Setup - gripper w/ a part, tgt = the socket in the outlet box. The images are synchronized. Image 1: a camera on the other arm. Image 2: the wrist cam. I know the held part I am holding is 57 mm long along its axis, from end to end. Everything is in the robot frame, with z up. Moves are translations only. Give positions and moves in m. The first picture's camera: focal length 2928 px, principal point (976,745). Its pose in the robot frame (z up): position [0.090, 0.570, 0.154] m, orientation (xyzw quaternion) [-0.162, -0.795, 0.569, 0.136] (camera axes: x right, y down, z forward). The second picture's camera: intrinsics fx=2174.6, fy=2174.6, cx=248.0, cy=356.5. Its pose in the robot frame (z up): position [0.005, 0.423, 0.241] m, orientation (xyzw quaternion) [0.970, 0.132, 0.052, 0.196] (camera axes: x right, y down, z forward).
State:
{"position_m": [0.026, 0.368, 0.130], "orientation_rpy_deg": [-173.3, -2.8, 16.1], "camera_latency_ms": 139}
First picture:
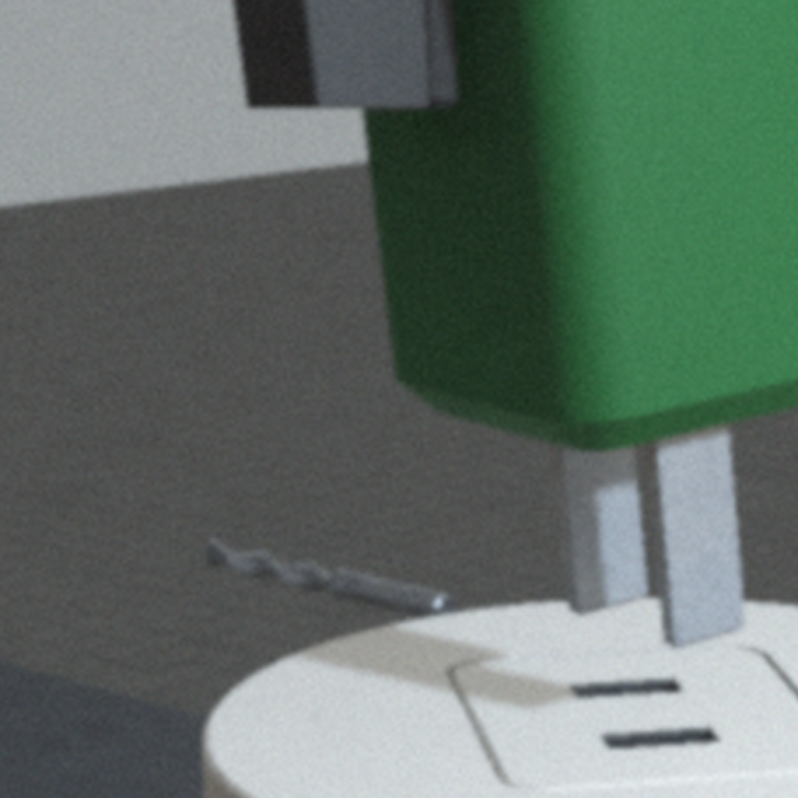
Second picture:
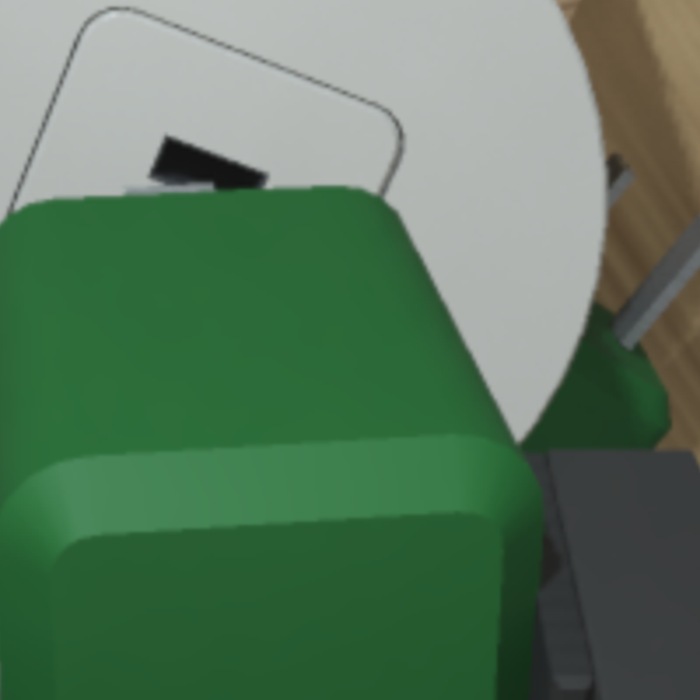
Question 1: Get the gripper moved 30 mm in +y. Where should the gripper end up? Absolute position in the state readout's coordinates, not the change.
[0.026, 0.398, 0.130]
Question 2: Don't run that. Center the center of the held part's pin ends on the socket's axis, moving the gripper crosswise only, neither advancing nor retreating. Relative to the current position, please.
[0.001, -0.001, 0.000]
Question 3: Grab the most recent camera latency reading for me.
139 ms
